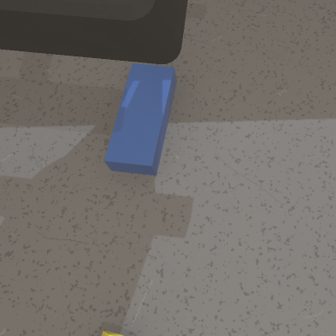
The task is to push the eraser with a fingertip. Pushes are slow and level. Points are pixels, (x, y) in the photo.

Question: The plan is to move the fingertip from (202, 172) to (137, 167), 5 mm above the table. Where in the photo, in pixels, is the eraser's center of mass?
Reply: (143, 117)

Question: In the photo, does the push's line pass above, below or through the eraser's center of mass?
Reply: Below it

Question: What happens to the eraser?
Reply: It slides, and turns clockwise by about 25° (seen from above).
